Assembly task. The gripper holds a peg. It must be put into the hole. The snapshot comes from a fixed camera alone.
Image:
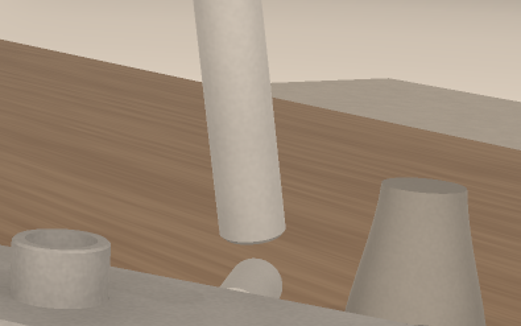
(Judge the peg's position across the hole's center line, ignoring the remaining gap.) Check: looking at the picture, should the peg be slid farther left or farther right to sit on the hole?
Farther left
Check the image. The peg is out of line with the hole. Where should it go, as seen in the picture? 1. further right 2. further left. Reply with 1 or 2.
2
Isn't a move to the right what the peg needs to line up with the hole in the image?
No
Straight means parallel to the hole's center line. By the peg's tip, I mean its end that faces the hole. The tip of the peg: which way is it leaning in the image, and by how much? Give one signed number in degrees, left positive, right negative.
-10°
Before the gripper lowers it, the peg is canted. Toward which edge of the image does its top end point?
Left
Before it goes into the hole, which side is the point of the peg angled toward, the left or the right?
It's angled toward the right.
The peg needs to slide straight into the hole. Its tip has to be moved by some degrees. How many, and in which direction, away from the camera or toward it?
7 degrees, toward the camera.
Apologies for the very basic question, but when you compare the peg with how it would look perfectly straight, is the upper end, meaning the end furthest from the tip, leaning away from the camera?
No
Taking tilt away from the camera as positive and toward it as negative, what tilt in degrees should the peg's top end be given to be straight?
+7°
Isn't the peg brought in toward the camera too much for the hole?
Yes
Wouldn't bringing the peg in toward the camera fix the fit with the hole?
No
